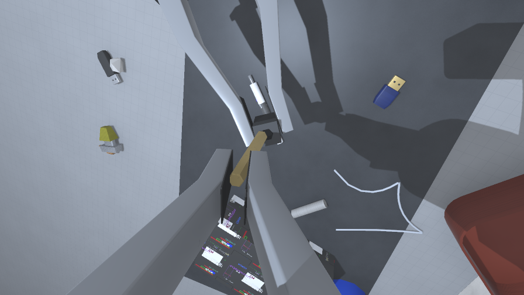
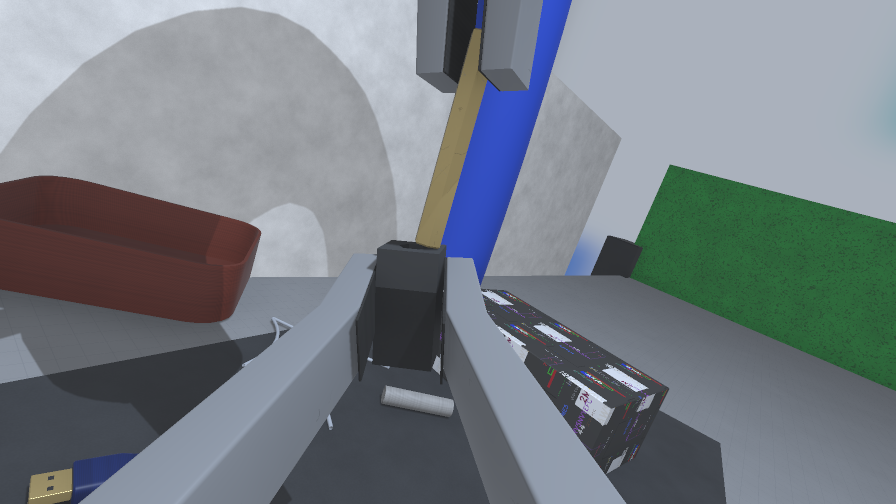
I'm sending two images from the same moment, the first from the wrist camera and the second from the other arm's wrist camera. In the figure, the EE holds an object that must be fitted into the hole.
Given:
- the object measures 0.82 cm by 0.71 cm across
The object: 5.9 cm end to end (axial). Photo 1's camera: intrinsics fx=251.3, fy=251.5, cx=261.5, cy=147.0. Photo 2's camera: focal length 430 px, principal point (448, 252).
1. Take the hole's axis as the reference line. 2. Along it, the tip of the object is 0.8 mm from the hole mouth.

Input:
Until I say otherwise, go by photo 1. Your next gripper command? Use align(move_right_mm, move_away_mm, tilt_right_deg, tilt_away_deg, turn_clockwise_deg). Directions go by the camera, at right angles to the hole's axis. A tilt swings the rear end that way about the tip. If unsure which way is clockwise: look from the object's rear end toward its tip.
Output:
align(3.7, -1.0, 10, -7, -17)
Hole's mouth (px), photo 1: (267, 134)
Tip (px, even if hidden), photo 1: (261, 135)
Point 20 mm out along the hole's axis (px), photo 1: (266, 143)
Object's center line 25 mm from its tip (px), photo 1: (252, 151)
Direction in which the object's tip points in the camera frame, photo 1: [0.21, -0.41, 0.89]
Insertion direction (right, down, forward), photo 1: [0.03, -0.32, 0.95]
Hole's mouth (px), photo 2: (413, 246)
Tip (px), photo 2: (426, 245)
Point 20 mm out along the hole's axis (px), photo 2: (417, 176)
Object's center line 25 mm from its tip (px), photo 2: (450, 159)
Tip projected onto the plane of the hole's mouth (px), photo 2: (426, 247)
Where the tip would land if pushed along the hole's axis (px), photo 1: (261, 135)
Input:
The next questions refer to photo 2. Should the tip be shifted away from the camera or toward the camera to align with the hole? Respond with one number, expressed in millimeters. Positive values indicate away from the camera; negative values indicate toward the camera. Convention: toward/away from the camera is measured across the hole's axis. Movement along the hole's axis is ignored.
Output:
0.9
